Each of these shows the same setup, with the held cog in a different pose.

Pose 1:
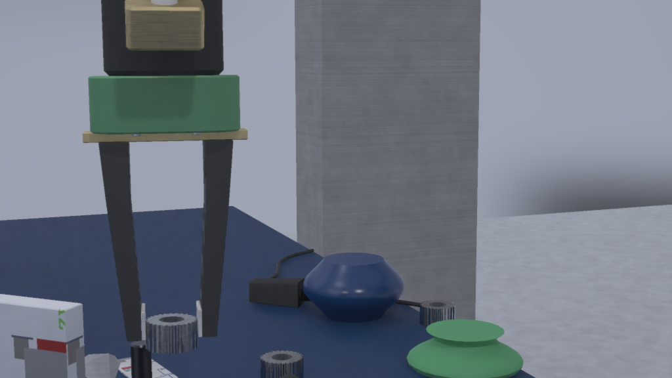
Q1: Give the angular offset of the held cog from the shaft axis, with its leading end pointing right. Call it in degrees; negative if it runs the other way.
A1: -1.1
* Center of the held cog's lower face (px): (171,346)
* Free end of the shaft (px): (140,342)
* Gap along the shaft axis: 1.3 mm

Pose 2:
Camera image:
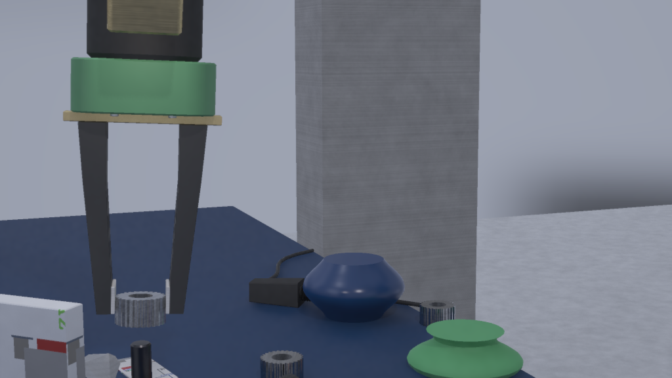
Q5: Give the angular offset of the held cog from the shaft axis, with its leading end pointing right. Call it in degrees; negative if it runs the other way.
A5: -2.4
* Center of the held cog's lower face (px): (140,322)
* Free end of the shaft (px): (140,342)
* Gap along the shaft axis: 10.1 mm

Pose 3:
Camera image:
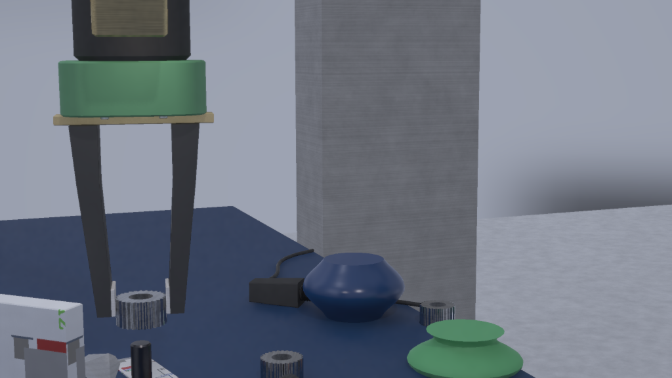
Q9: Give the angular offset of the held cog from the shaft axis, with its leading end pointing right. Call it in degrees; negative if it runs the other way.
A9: 0.0
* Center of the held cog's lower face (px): (141,322)
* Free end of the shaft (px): (140,342)
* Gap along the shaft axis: 10.0 mm

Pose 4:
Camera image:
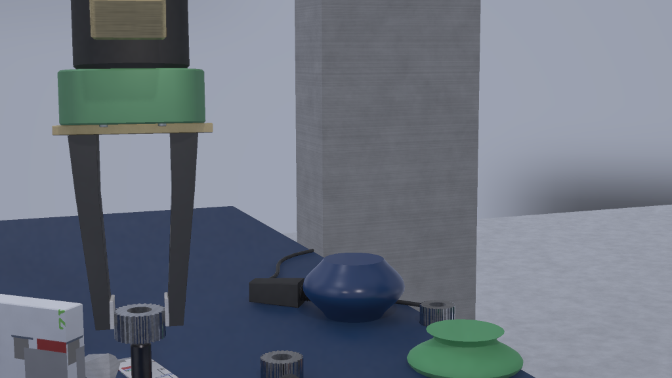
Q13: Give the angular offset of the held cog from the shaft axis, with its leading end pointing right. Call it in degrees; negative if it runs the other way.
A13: 0.0
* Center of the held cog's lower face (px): (140,336)
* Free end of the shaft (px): (140,342)
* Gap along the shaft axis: 3.9 mm

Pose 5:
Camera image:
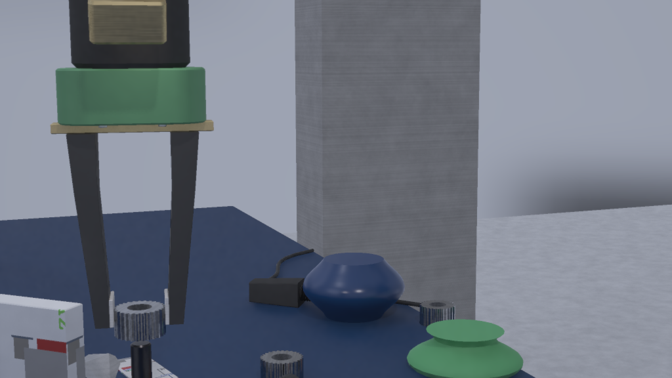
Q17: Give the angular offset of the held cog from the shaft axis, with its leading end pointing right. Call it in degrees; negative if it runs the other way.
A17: 0.0
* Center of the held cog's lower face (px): (140,333)
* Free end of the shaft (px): (140,342)
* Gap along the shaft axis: 5.8 mm

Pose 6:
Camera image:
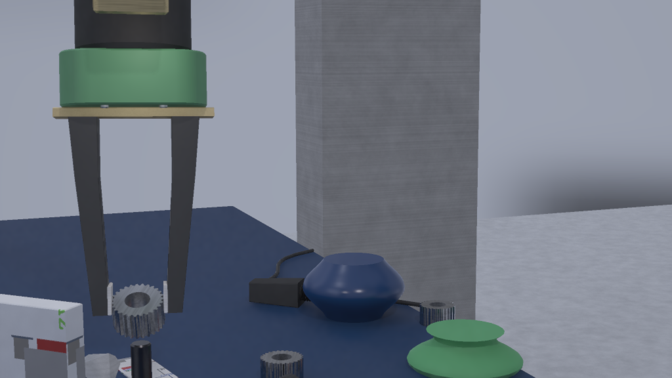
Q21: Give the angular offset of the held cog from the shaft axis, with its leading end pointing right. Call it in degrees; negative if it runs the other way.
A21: 2.7
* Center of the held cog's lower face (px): (139,321)
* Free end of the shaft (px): (140,342)
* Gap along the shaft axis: 15.6 mm
